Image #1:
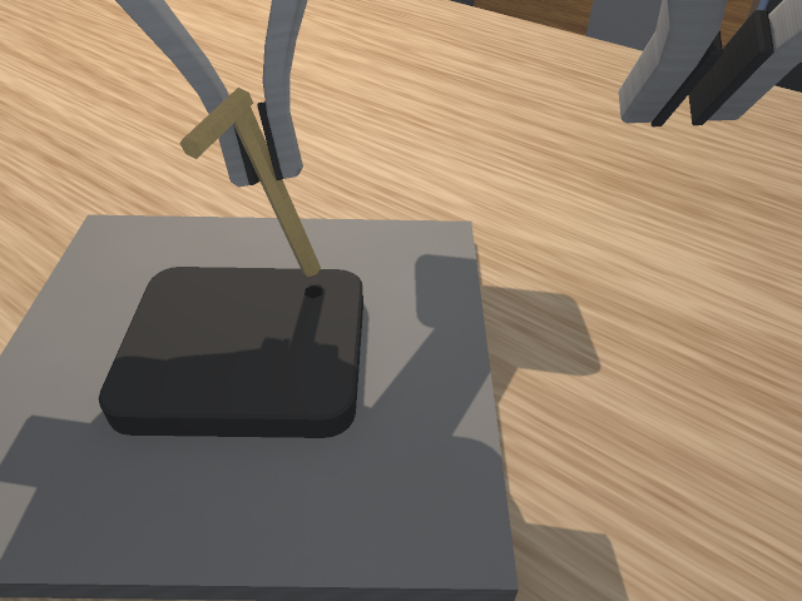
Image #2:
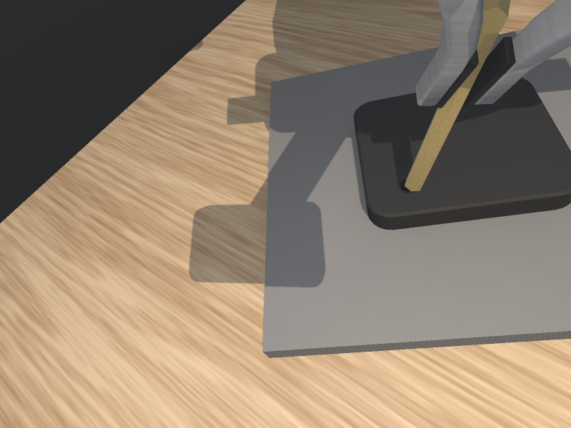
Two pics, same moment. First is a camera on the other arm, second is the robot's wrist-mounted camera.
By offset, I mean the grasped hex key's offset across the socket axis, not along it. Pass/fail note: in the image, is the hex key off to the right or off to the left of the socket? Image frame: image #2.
Off to the right
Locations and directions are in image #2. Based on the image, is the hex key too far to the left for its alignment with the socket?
No
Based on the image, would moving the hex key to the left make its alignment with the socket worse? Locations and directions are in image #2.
No
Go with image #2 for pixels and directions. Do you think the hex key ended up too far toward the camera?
Yes
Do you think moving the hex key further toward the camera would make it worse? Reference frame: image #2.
Yes
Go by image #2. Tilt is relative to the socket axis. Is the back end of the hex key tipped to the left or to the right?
right
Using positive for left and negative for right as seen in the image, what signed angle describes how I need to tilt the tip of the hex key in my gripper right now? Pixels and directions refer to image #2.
-14°
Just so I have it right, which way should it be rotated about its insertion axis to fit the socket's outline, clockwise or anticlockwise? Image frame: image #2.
Anticlockwise
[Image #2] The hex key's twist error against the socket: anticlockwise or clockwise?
The twist error is clockwise.
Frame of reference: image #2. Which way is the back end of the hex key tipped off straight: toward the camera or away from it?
The back end is tipped away from the camera.
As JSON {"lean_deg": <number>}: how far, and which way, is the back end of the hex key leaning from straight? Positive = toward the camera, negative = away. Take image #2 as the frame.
{"lean_deg": -3}
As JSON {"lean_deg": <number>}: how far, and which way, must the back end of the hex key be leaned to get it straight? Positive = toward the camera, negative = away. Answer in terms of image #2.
{"lean_deg": 3}
